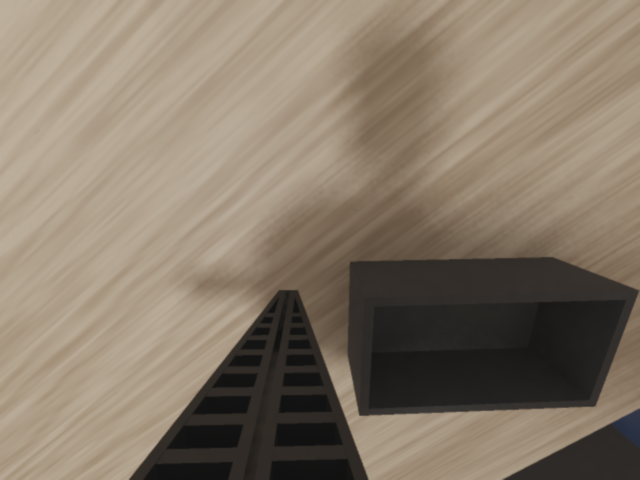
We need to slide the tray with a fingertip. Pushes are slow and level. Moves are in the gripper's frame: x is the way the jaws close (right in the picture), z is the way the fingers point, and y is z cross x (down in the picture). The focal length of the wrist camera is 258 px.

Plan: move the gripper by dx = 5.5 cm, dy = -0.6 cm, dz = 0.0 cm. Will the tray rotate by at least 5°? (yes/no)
yes

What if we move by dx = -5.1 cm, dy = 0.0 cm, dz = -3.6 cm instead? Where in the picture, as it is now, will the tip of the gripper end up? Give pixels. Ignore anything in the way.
(125, 358)
